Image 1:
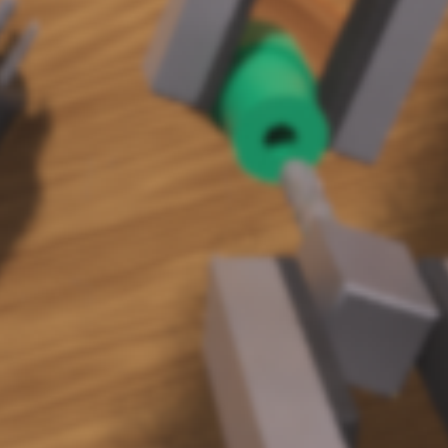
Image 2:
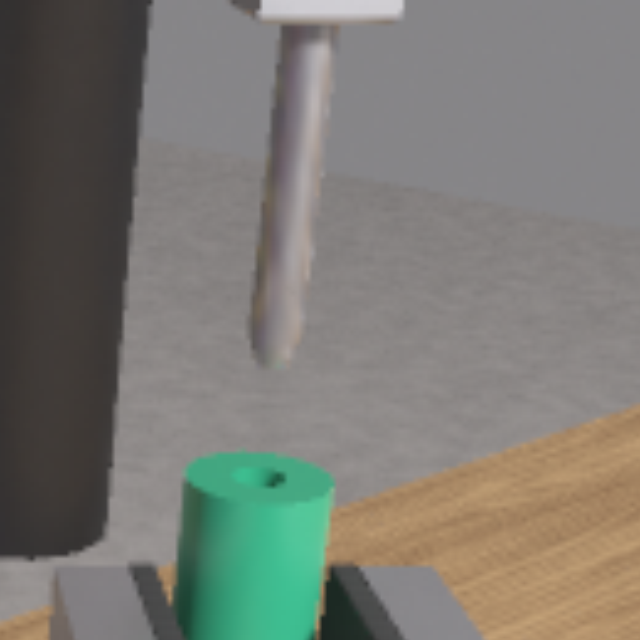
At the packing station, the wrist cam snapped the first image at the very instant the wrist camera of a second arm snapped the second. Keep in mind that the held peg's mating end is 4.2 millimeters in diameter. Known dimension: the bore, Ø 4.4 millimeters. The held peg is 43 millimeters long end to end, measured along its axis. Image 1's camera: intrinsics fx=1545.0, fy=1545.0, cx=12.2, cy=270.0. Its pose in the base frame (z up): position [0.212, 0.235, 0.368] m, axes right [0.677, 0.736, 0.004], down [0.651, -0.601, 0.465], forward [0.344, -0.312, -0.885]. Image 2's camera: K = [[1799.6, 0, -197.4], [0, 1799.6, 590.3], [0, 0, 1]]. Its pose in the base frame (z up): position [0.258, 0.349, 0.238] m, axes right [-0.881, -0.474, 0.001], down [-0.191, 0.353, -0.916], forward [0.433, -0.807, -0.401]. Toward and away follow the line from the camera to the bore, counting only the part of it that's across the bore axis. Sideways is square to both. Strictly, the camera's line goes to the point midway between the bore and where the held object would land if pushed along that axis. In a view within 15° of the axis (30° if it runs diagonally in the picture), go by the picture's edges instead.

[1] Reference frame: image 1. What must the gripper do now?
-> It's lined up and straight, so push it straight in.
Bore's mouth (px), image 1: x=280, y=139
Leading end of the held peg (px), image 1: x=293, y=169
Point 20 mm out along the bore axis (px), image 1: x=309, y=204
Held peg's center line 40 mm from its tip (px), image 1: x=364, y=330
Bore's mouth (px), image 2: x=258, y=477
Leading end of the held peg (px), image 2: x=271, y=364
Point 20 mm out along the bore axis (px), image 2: x=286, y=235
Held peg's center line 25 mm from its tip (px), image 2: x=308, y=39
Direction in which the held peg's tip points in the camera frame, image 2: [0.00, 0.91, 0.42]
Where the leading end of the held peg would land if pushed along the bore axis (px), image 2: x=258, y=477
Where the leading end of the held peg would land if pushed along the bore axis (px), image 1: x=280, y=139
